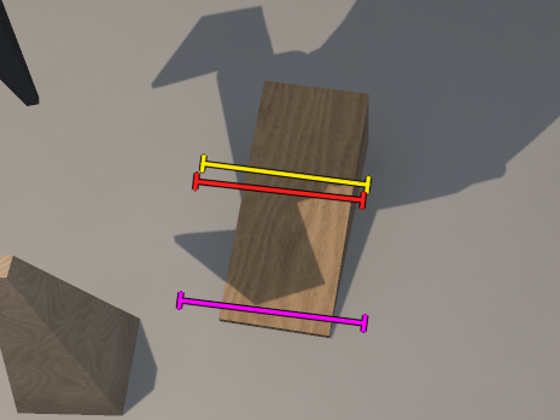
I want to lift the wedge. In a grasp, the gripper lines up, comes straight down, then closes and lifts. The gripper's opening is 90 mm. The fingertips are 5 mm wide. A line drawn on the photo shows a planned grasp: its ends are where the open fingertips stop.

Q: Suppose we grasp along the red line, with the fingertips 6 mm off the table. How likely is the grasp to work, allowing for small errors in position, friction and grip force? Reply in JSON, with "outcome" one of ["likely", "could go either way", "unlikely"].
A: {"outcome": "likely"}
